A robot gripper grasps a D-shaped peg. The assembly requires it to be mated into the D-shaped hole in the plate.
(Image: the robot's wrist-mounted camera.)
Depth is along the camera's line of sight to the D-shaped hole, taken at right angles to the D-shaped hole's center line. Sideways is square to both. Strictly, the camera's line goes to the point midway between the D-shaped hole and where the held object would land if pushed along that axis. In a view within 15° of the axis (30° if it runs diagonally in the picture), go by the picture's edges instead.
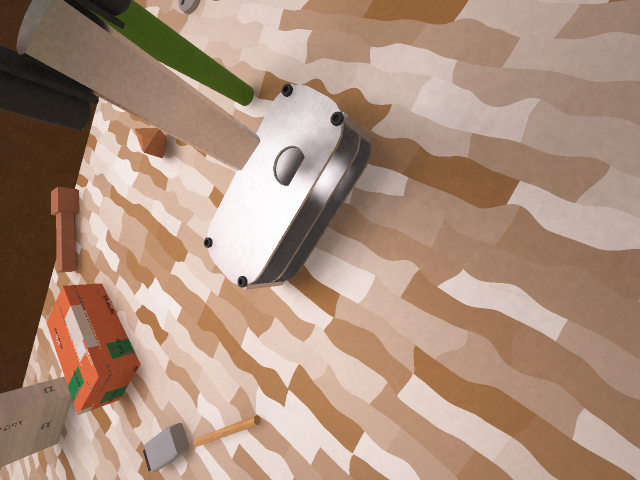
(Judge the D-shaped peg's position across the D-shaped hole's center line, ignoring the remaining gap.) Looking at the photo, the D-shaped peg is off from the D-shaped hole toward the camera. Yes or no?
No
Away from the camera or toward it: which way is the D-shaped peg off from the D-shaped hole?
away
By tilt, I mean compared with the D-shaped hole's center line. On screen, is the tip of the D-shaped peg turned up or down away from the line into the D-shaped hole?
down
